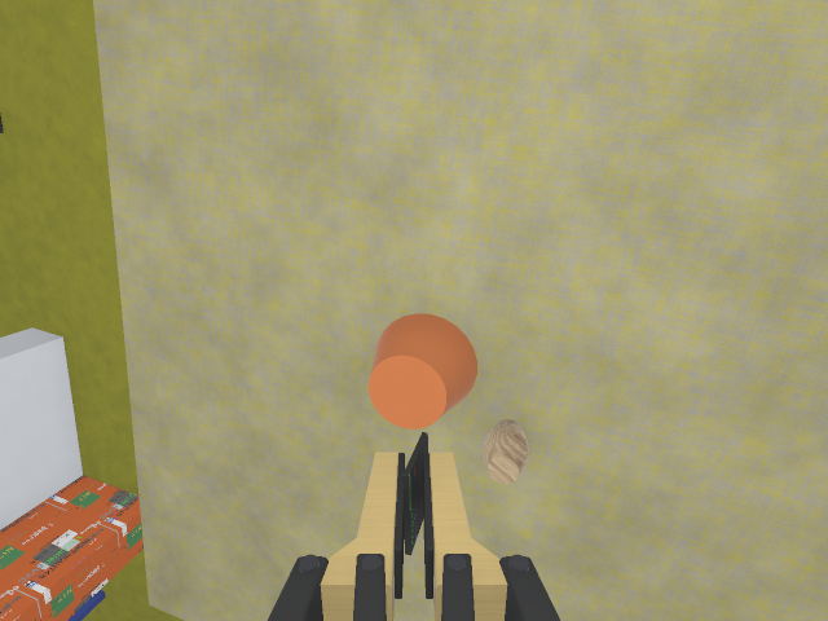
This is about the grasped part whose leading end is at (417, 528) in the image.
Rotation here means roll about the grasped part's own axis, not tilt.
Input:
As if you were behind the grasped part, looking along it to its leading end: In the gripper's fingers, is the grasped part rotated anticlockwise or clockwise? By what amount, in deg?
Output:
Clockwise, 15.9 degrees

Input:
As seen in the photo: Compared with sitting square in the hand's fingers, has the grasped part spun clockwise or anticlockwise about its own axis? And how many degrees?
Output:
Clockwise, 15.9 degrees

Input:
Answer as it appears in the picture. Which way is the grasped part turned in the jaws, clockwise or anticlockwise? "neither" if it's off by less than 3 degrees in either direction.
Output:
Clockwise
